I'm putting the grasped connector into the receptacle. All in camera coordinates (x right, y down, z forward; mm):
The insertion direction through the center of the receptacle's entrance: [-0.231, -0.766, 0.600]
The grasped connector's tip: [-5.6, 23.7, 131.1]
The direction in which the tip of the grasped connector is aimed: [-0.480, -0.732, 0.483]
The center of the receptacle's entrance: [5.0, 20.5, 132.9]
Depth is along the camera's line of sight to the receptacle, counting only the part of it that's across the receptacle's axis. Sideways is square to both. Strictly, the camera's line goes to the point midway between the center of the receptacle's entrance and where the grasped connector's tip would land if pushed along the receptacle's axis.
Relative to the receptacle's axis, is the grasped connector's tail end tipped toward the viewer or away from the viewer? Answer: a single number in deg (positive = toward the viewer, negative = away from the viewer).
-6
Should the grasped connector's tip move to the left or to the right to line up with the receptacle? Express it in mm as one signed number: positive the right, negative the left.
11
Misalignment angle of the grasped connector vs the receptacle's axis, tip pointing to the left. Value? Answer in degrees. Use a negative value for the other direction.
15
